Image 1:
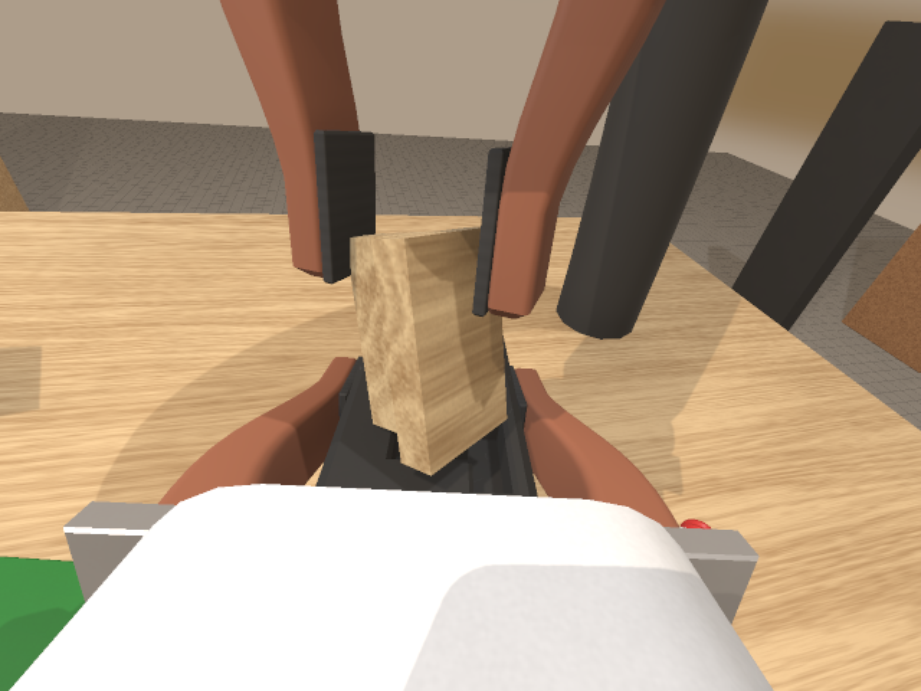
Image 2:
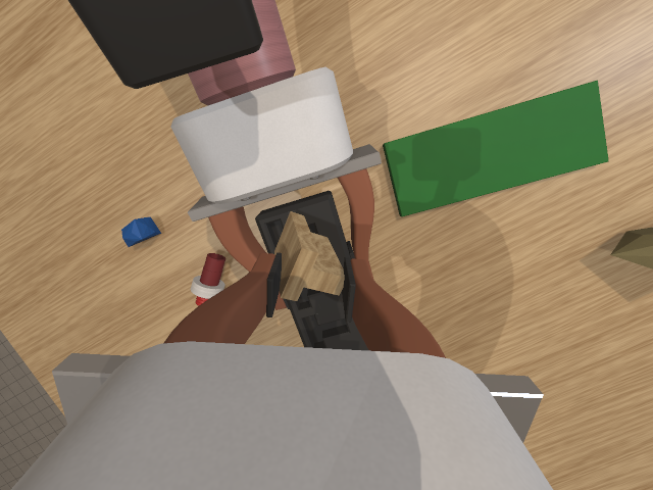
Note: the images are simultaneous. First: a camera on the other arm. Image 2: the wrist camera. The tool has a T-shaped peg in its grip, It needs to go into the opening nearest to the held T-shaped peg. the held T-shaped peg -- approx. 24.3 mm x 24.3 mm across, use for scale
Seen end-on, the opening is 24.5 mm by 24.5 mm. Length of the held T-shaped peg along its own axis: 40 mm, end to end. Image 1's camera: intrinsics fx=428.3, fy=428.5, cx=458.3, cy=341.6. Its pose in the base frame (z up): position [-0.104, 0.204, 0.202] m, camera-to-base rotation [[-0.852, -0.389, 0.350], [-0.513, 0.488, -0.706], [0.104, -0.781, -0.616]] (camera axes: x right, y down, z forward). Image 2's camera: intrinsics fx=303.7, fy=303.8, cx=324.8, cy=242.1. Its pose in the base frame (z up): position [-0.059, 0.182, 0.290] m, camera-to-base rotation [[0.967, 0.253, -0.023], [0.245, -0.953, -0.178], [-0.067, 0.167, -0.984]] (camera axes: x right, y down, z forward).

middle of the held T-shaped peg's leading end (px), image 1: (427, 428)
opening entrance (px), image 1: (450, 442)
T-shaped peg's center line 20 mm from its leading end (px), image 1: (417, 338)
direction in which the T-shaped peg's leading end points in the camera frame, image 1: [0.08, 0.95, 0.29]
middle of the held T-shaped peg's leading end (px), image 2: (303, 238)
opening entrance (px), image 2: (294, 239)
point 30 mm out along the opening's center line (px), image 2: (288, 259)
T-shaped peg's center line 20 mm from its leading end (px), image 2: (309, 257)
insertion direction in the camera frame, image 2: [0.00, -0.31, 0.95]
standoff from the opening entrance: 3.5 mm
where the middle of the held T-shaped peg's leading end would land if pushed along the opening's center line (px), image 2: (304, 236)
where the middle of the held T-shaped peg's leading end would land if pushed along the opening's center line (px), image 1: (426, 441)
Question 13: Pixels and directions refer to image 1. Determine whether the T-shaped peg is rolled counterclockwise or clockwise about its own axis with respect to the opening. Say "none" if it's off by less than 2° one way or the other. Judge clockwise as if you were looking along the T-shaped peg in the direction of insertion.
clockwise
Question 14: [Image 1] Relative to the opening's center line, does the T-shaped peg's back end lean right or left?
left
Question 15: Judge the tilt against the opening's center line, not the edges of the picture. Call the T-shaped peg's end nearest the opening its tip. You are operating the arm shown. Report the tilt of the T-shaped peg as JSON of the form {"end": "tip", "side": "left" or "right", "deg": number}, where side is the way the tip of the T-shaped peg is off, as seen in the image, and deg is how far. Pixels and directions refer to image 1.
{"end": "tip", "side": "right", "deg": 9}
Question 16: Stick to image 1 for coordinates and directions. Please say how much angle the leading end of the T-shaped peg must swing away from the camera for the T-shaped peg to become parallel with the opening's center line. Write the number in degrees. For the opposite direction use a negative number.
12
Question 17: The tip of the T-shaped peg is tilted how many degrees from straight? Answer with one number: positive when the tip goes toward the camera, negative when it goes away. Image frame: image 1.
+12°
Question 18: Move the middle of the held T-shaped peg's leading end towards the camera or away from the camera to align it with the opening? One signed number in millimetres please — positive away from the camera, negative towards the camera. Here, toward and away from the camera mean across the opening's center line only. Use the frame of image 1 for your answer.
0.1
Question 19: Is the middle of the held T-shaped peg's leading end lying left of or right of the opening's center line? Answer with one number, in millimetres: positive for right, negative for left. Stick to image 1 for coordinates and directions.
-5.2
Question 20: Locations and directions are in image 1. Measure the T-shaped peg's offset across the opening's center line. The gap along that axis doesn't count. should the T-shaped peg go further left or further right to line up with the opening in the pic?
further right
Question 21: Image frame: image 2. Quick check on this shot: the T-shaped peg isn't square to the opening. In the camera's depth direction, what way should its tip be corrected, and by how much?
Away from the camera, 6°
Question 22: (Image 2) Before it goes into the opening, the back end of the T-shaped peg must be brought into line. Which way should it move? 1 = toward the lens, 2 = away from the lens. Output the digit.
1
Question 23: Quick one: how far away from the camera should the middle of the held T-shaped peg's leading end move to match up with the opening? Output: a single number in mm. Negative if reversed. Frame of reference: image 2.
2.8
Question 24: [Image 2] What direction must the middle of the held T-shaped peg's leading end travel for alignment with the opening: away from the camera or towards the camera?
away
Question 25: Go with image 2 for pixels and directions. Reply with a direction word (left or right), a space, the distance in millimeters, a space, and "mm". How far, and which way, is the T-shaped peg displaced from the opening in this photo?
right 4.4 mm
